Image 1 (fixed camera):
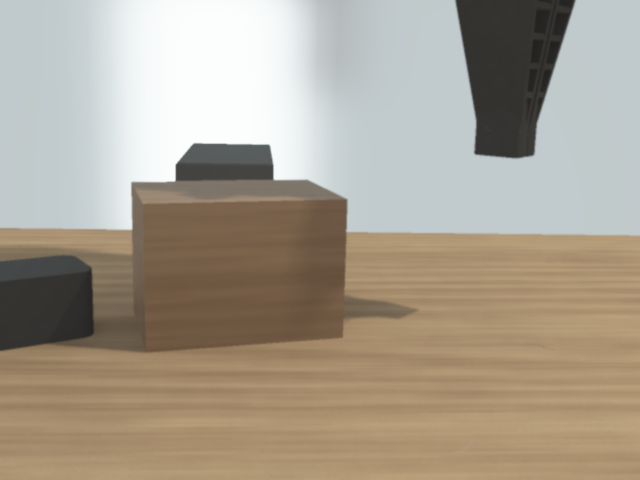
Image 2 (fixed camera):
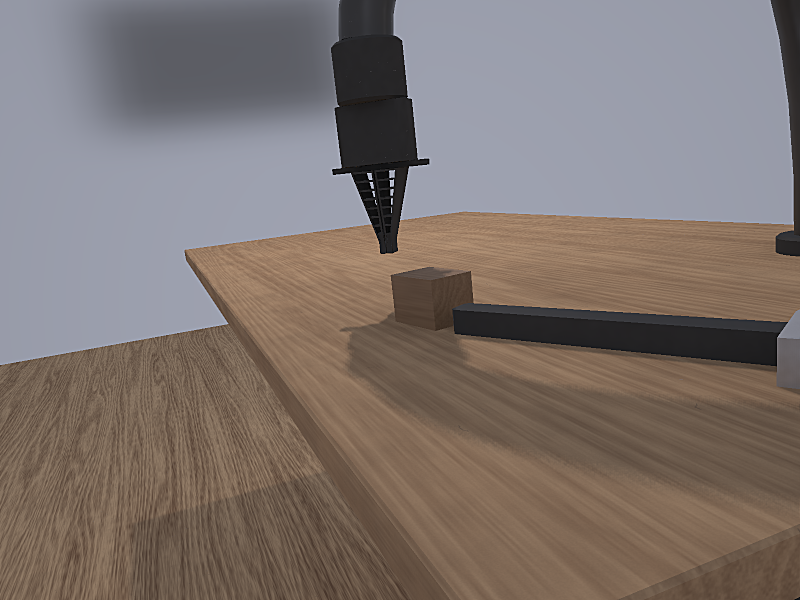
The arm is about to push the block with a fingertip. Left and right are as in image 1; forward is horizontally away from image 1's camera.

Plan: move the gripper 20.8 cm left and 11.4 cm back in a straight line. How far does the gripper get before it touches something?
All the way
